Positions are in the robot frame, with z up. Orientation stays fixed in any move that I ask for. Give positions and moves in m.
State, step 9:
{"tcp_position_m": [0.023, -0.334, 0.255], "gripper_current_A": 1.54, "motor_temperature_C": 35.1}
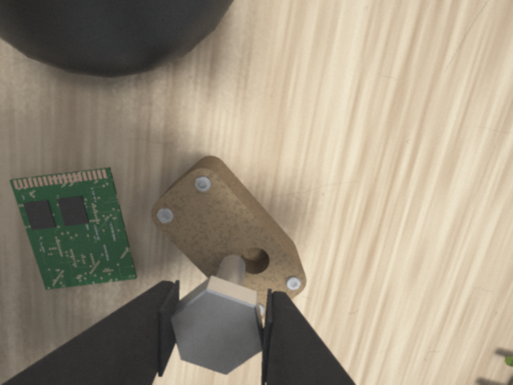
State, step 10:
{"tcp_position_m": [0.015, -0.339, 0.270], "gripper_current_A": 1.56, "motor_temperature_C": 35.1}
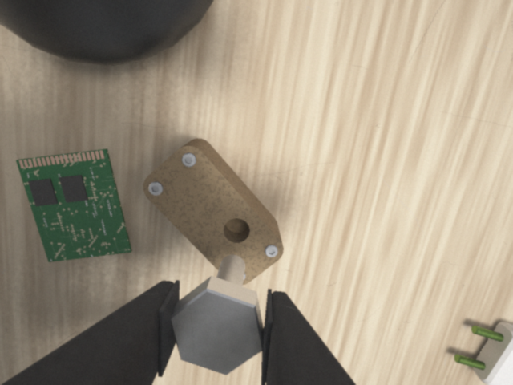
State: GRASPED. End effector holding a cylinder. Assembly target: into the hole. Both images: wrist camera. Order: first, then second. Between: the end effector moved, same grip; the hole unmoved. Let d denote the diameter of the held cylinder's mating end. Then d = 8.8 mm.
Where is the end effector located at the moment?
[0.015, -0.339, 0.270]
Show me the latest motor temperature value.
35.1 C
